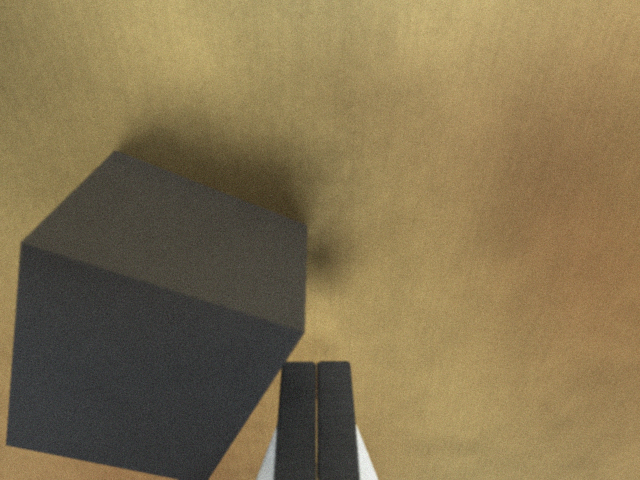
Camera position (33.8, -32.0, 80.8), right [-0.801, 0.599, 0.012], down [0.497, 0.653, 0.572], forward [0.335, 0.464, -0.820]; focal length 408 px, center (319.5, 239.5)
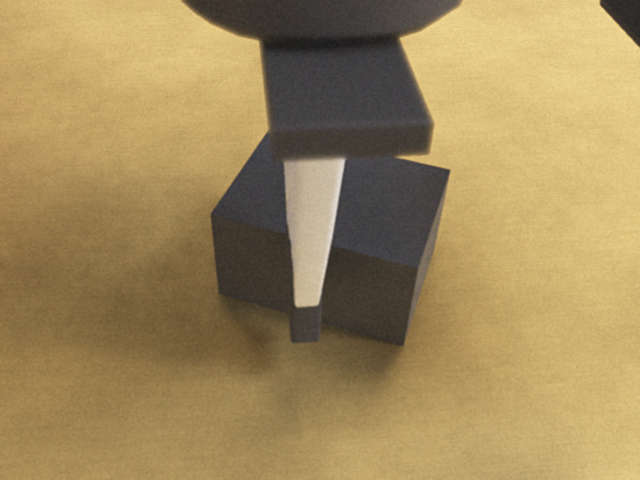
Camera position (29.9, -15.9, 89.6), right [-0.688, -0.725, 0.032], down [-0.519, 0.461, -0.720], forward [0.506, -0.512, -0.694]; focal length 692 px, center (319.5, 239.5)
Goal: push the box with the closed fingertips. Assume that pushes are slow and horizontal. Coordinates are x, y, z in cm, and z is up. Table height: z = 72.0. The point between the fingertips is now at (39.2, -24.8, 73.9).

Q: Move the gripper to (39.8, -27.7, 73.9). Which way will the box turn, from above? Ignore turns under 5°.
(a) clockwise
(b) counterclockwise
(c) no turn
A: b

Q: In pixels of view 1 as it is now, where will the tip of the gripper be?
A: (221, 320)

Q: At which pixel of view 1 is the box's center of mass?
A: (163, 330)

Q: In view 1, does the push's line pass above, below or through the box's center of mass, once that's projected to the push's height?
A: Above it
